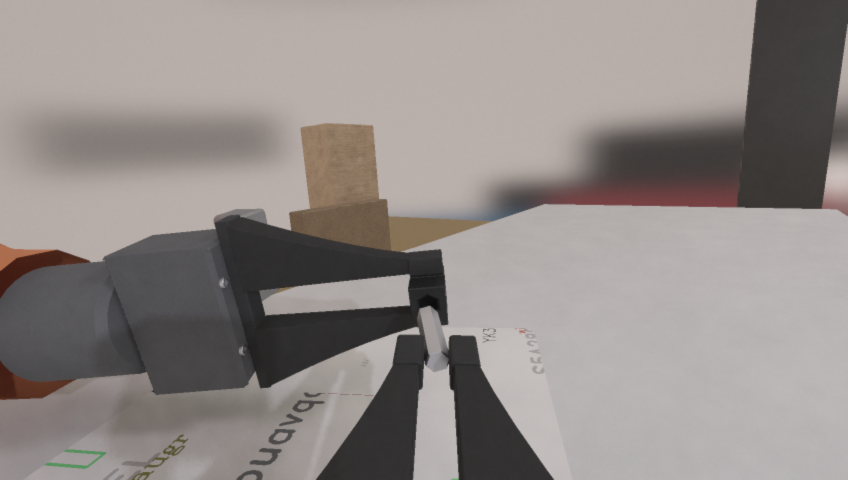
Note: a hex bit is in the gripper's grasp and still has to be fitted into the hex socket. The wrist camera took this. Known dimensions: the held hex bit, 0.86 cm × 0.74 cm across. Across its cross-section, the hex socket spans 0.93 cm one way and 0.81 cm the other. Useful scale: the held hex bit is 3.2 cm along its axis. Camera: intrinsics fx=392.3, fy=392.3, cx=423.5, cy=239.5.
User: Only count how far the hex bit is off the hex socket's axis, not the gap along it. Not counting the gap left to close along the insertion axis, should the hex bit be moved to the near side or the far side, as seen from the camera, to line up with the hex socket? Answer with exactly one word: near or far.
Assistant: far

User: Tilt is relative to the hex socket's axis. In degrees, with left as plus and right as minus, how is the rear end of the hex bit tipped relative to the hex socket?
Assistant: -8°

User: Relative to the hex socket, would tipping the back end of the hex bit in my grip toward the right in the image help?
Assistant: No

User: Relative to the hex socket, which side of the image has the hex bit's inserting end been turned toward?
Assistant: Left

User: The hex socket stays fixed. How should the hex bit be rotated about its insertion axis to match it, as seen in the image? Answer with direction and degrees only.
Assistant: counterclockwise 21 degrees
